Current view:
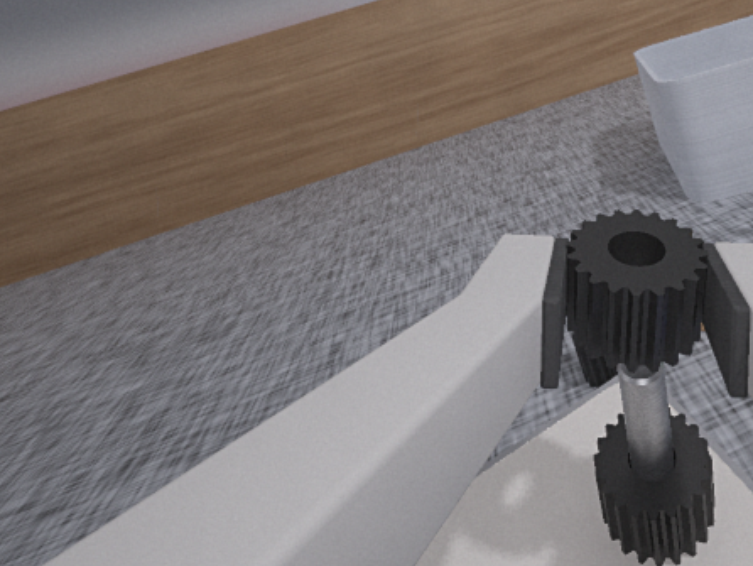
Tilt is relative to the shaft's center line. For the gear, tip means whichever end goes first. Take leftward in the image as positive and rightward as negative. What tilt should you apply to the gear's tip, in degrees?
-8°
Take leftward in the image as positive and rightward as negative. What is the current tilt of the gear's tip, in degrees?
8°
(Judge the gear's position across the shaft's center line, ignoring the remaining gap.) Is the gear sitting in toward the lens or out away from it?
in
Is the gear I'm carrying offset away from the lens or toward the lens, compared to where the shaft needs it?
It's offset toward the lens.
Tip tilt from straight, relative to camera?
4° toward the camera.
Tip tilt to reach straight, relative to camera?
4° away from the camera.
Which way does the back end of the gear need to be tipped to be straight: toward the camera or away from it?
The back end needs to be tipped toward the camera.
